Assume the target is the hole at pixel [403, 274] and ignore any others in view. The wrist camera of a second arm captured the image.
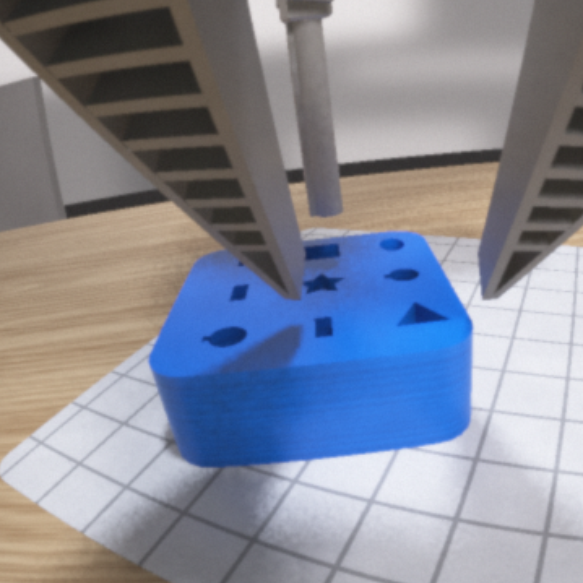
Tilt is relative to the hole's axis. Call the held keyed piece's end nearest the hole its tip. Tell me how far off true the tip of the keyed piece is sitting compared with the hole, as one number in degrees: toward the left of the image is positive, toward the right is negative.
-2°
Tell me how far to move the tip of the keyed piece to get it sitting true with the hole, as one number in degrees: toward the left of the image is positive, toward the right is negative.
2°
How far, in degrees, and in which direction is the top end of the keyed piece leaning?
2° to the left
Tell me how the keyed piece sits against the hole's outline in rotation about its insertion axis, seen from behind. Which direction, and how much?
Counterclockwise, 14 degrees
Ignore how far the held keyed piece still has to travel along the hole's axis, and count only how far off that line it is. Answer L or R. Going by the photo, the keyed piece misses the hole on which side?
L
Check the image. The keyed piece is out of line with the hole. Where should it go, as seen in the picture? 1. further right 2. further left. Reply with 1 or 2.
1
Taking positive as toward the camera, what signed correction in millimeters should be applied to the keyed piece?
+10 mm
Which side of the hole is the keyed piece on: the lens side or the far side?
the far side
